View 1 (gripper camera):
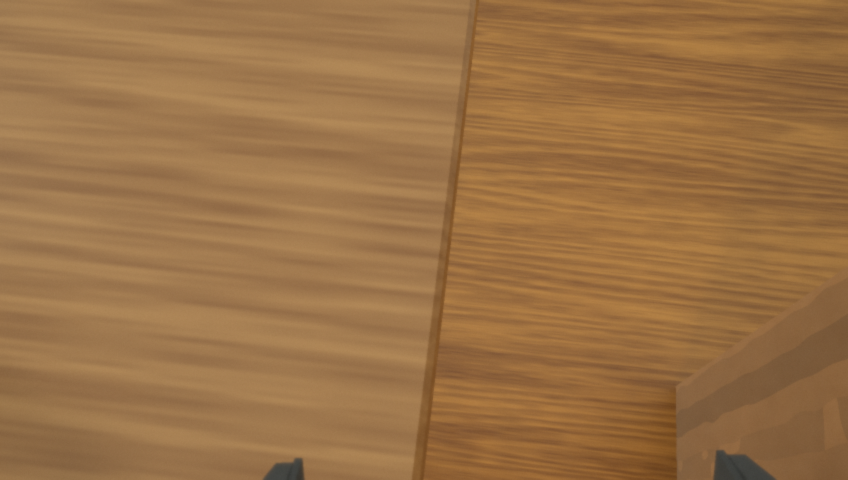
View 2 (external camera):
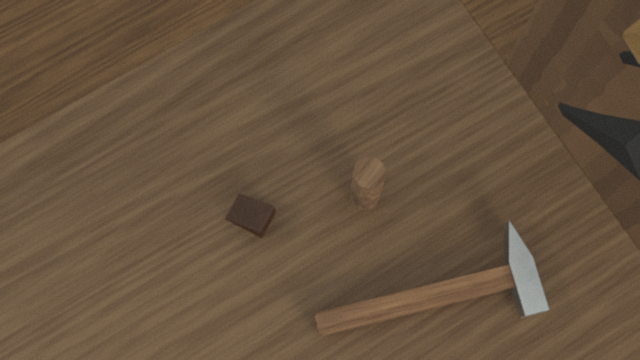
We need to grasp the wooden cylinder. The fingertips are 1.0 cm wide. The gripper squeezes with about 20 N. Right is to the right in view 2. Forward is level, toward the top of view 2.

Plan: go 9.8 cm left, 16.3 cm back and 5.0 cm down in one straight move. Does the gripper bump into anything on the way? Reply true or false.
false
